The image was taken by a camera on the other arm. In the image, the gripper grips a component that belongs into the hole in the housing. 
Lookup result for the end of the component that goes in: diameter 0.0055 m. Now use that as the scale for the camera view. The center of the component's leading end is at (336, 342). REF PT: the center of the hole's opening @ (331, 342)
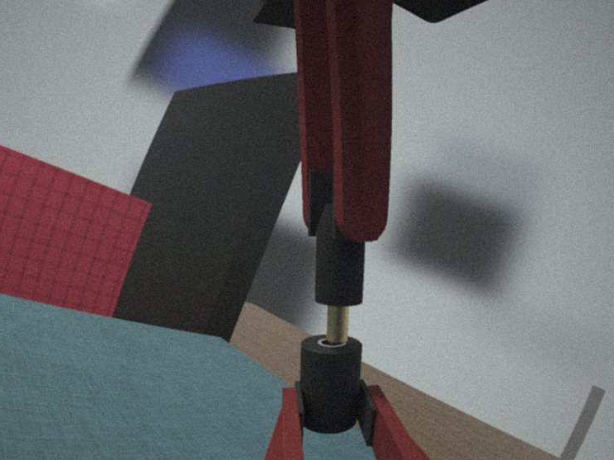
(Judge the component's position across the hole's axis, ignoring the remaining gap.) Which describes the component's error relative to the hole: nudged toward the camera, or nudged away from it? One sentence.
It's nudged toward the camera.
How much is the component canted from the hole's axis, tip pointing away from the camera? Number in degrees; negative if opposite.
1
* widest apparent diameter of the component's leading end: 15 px
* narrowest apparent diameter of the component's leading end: 5 px
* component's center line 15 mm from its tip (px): (339, 285)
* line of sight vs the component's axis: 71°
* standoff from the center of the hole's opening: 1.5 mm
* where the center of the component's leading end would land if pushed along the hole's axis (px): (336, 347)
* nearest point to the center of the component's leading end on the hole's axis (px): (331, 337)
